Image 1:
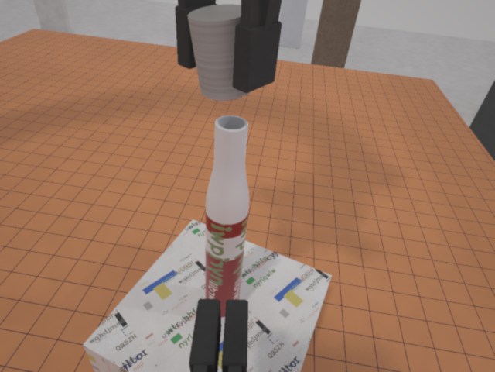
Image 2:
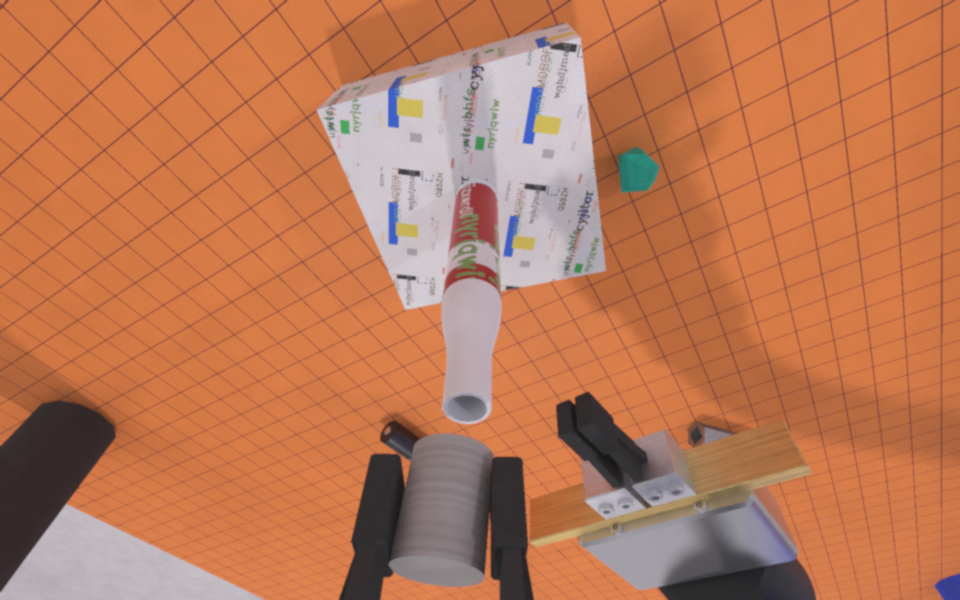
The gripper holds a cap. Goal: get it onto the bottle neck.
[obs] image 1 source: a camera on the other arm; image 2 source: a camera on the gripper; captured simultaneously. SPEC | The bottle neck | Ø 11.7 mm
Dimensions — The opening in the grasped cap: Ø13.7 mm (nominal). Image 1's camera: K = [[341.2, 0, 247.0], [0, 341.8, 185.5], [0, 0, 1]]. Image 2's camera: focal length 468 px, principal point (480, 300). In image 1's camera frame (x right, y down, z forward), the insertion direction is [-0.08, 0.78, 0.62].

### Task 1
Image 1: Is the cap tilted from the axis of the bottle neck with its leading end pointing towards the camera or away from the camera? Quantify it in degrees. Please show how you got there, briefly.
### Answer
If it were straight, the cap would be seen about 67° from end-on
It's seen about 65° from end-on
Its back end leans 67 - 65 = 2° towards the camera, so its leading end points away from the camera
So: away, 2°

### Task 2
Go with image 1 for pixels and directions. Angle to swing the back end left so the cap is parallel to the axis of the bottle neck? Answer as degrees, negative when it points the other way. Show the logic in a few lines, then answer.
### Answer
Leading end at (227, 88)
20 mm back along its center line: (219, 24)
If it were straight, that would be at (229, 23)
The difference has a component of 9.9 px left
At about 3.4 px/mm, that's 9.9 / 3.4 = 2.9 mm
Its back end leans asin(2.9 / 20) = 8° that way, so its leading end points right
So: -8

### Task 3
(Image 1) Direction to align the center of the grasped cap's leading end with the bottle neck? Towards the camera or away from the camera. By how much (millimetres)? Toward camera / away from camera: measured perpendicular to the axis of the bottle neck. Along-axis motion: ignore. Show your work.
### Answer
Image 1: leading end at (227, 88), bottle neck at (231, 122)
Image 2: leading end at (453, 453), bottle neck at (466, 408)
Let g be the gap along the axis, d the offset away from image 1's camera, and s the offset to the right in image 1
s ≈ -2.1 mm
In image 1 it looks 11.1 mm out along the axis: 0.88 g + 0.47 d = 11.1
In image 2 it looks 9.6 mm out along the axis: 0.77 g - 0.47 d - 0.43 s = 9.6
Solving: g = 12.0 mm, d = 1.2 mm
So: towards, 1.2 mm
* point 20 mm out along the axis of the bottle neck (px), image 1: (234, 66)
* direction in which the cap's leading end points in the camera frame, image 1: [0.07, 0.75, 0.66]
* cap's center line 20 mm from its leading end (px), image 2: (439, 552)
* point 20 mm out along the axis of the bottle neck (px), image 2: (463, 486)
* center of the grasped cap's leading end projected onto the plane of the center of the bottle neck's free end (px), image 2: (456, 410)
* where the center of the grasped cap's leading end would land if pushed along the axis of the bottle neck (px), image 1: (225, 120)

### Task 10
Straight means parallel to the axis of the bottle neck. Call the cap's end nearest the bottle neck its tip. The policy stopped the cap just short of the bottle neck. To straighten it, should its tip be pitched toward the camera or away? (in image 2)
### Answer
Its tip should be pitched away from the camera.
